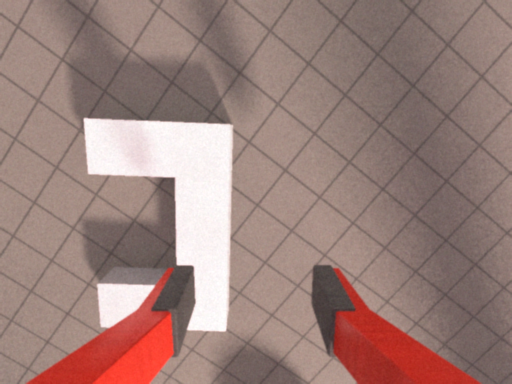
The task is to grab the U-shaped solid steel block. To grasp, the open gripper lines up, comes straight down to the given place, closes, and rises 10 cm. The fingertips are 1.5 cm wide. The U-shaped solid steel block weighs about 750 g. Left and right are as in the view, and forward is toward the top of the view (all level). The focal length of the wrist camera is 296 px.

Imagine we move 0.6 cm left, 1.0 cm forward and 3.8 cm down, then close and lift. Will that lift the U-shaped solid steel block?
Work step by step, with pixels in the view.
Open fingertips: (196, 230) and (286, 230)
Their height above the table: 1.2 cm
Way in: a finger hits the U-shaped solid steel block at (192, 219).
Answer: No

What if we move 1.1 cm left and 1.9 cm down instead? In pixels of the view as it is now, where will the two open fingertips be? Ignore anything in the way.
(180, 263) and (281, 263)

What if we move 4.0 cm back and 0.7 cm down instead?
(202, 355) and (305, 354)

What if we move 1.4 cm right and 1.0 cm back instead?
(230, 305) and (344, 305)
